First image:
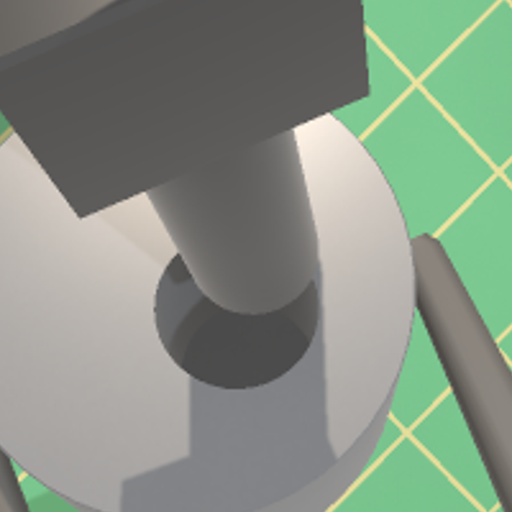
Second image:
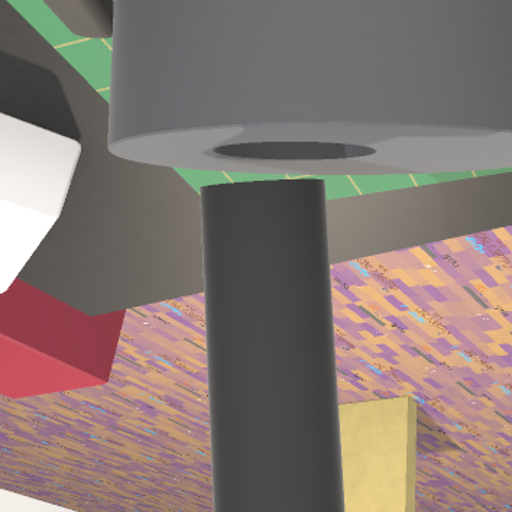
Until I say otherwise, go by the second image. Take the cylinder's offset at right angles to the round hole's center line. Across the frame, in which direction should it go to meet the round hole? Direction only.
right
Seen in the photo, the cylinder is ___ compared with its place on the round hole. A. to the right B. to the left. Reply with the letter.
B
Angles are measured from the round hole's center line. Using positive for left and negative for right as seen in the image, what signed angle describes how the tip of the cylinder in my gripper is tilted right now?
4°
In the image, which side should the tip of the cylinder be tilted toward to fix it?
Right
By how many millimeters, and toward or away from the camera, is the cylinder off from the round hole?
4 mm away from the camera.
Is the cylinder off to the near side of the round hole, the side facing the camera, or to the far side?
far
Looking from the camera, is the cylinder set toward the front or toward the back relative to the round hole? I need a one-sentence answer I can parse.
It is set toward the back.
